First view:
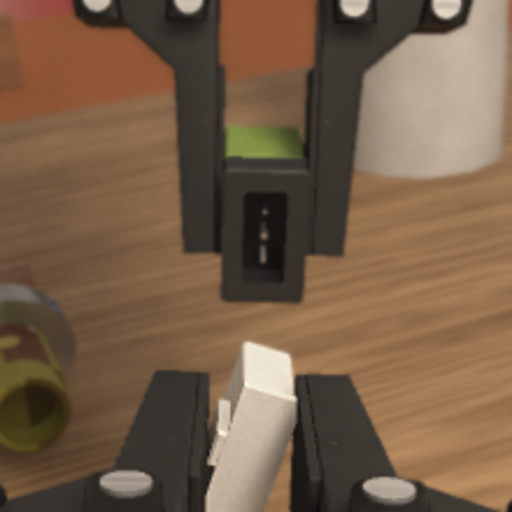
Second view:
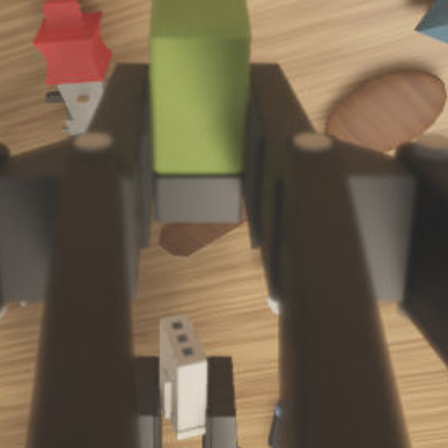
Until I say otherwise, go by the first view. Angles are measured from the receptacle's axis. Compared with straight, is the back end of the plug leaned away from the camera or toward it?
Toward the camera
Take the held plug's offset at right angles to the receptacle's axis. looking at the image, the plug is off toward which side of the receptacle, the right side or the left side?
the left side
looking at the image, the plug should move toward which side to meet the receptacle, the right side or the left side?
the right side
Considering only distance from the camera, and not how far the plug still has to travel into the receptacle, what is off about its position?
It is too far from the camera
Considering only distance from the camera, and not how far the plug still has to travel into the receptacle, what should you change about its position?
Move it closer to the camera
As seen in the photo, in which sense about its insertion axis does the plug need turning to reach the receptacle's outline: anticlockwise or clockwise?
anticlockwise
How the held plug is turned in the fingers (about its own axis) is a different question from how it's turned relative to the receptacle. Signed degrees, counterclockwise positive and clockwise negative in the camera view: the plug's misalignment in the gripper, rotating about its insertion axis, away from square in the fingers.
-16.6°
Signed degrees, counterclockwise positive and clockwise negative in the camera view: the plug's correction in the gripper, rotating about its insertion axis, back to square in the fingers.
16.6°
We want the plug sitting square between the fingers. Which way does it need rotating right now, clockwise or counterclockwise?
It needs rotating counterclockwise, by 16.6°.
